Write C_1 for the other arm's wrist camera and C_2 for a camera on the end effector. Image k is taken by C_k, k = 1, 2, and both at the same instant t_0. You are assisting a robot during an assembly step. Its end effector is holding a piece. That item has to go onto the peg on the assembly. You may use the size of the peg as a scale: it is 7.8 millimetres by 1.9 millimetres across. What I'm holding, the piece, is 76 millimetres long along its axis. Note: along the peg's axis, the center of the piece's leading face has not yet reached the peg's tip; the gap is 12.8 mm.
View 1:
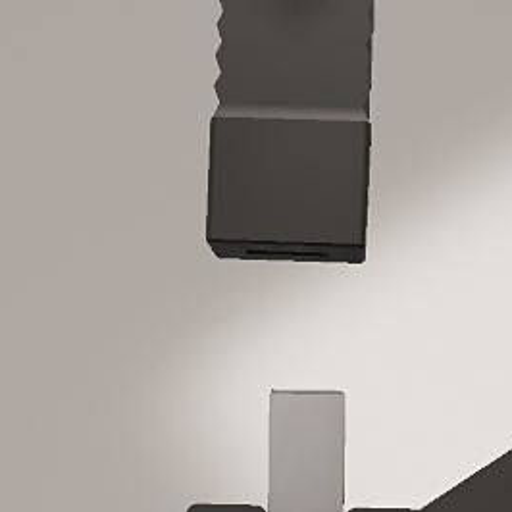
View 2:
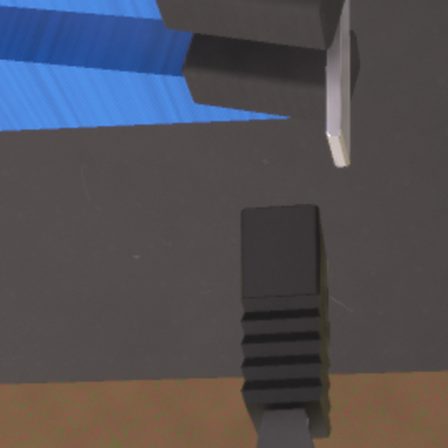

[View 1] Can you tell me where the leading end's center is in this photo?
(287,253)
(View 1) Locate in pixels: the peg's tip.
(307,390)
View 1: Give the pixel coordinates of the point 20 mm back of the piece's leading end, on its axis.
(296,43)
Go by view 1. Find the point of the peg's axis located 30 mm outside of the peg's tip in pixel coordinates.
(311,90)
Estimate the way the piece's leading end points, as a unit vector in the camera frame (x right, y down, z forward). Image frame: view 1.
[-0.04, 1.00, 0.06]
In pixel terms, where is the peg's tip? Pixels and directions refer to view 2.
(338,151)
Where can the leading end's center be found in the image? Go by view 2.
(285,235)
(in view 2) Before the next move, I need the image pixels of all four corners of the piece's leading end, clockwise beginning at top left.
(239,207), (318,202), (327,261), (256,265)
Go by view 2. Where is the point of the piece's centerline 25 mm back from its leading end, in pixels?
(288,427)
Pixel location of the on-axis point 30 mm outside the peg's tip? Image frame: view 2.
(338,368)
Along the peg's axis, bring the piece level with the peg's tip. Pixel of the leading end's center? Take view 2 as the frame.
(287,145)
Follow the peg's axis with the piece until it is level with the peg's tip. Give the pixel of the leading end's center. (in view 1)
(285,386)
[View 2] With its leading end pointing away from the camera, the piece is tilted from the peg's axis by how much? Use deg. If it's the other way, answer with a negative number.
-1.6
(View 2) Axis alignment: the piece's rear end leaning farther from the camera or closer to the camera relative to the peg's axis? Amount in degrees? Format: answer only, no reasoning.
farther, 1.6°
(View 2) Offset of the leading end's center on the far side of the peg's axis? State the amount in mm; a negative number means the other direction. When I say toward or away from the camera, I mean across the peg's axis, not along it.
-1.3
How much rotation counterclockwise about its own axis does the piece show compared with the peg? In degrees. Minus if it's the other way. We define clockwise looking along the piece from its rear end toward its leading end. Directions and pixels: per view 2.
-4.9
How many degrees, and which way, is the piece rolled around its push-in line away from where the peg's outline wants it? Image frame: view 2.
4.9° clockwise.
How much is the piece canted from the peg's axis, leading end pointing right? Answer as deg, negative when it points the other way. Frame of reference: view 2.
-1.5
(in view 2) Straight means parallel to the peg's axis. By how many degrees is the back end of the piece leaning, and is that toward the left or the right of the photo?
1.5°, toward the right.
